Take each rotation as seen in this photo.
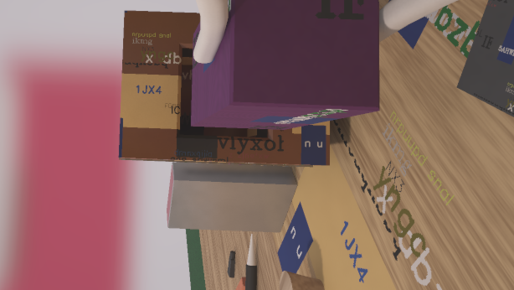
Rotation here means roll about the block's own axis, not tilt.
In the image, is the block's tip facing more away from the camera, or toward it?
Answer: Away
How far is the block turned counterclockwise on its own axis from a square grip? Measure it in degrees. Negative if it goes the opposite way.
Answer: -2
